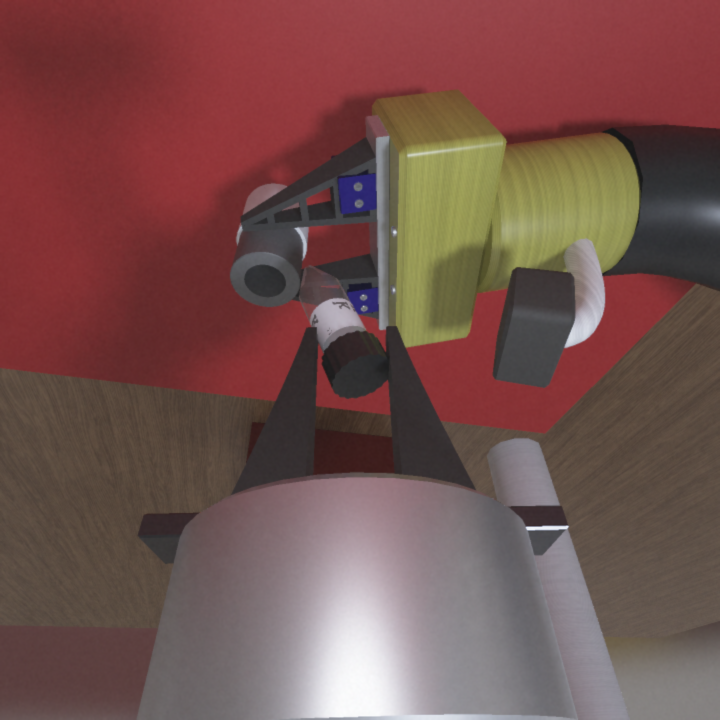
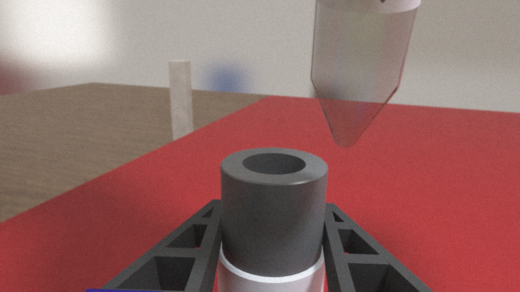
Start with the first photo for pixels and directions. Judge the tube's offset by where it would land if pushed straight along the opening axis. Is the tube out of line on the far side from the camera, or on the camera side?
On the camera side, 21.8 mm.
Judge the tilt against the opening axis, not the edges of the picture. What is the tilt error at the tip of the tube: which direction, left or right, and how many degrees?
Left, 19°
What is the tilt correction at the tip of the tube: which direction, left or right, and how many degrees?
Right, 19°
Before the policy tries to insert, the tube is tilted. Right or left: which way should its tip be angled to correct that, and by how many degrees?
Right, 19 degrees
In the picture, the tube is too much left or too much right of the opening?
Too much right
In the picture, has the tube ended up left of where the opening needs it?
No
